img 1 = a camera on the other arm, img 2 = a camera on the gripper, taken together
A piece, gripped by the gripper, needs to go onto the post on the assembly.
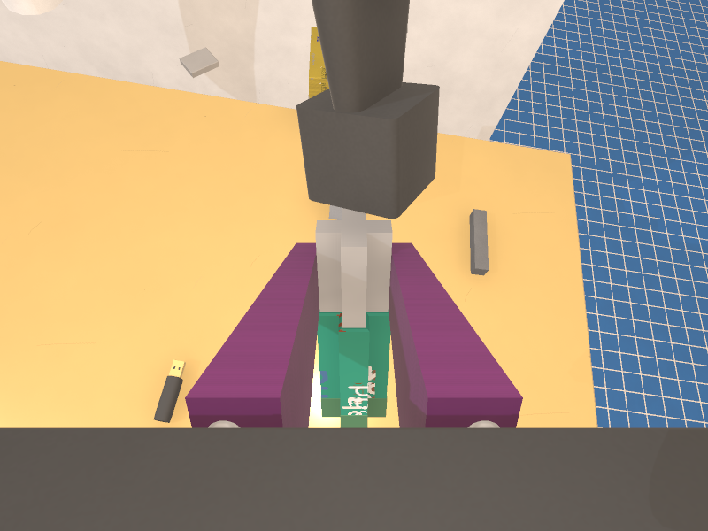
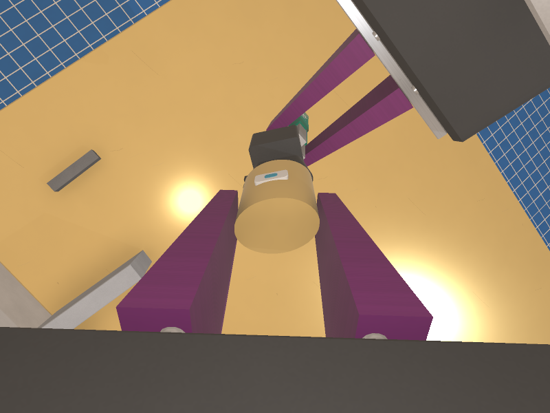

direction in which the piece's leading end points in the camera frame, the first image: [0.06, 0.80, 0.59]

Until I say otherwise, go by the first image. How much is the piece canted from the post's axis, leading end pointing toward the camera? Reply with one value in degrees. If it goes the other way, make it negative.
-1

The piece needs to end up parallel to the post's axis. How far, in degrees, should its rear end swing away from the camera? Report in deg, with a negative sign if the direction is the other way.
1
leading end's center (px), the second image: (278, 150)
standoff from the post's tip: 10.0 mm
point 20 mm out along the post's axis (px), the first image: (354, 156)
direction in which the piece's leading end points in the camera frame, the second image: [0.02, -0.46, 0.89]

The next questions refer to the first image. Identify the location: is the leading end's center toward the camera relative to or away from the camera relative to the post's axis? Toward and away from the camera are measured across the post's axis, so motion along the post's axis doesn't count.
away

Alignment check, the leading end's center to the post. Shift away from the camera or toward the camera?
toward
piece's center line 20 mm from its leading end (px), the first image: (370, 112)
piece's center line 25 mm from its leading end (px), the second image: (278, 166)
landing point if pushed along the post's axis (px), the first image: (372, 220)

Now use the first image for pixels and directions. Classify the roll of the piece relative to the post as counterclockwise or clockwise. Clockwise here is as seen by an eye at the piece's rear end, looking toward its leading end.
clockwise

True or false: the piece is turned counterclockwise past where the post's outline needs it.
False

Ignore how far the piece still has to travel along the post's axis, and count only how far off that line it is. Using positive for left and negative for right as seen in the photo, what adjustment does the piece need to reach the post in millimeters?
+5.1 mm

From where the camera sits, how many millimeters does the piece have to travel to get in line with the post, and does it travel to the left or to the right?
5.1 mm, to the left
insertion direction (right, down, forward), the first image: [0.00, 0.82, 0.58]
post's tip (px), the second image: (289, 149)
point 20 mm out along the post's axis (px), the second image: (288, 159)

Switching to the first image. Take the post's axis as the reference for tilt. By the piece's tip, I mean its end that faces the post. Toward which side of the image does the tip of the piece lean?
Right
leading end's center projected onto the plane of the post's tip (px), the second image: (280, 146)

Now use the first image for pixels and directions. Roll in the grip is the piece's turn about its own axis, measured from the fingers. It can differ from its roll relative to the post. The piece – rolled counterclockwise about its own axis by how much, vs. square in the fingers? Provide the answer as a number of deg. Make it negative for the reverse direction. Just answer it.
14
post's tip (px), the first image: (354, 226)
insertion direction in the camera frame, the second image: [0.08, -0.43, 0.90]
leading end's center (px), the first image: (373, 187)

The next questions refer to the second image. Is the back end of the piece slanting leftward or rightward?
It slants rightward.

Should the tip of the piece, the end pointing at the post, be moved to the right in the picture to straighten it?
Yes
